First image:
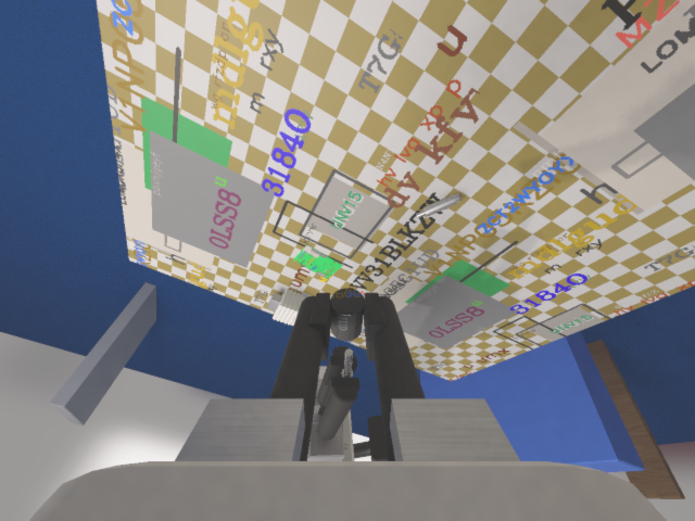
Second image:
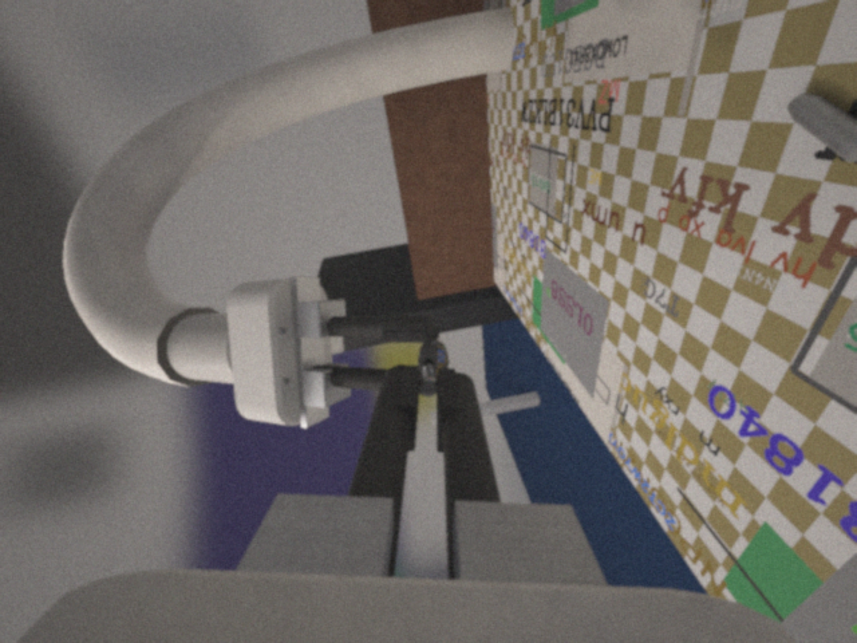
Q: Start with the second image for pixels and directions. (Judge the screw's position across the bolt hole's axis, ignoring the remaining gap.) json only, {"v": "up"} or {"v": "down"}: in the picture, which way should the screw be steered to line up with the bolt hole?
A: {"v": "down"}

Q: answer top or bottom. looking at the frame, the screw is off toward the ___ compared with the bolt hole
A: top
